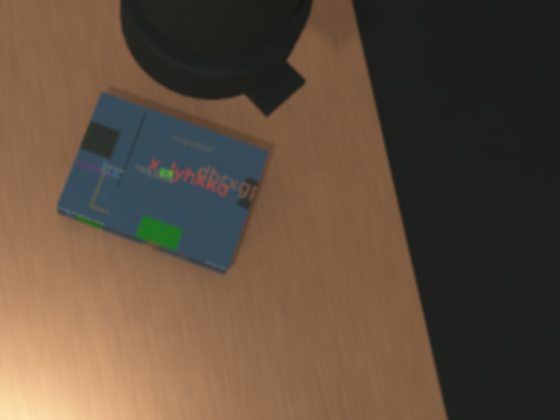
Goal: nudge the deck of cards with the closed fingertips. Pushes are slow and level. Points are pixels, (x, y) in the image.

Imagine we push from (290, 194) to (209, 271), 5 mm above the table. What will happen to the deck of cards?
It slides, and turns clockwise by about 20° (seen from above).
